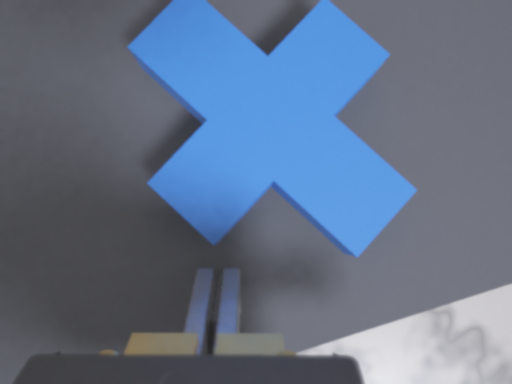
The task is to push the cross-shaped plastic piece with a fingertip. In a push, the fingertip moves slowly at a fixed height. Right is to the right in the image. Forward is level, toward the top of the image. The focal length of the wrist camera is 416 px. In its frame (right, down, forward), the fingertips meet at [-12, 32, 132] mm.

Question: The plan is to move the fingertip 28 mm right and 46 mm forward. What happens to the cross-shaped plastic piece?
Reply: It slides, and turns counterclockwise by about 10° (seen from above).

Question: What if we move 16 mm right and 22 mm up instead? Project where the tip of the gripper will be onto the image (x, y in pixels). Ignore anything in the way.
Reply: [272, 304]

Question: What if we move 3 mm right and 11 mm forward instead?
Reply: [228, 255]
